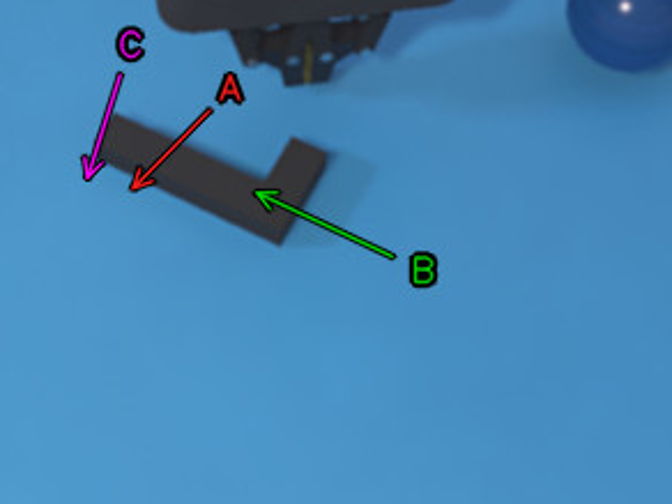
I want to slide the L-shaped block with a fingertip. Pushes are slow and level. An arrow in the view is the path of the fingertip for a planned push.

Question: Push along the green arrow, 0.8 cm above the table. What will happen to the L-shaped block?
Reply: It slides along with almost no turn.
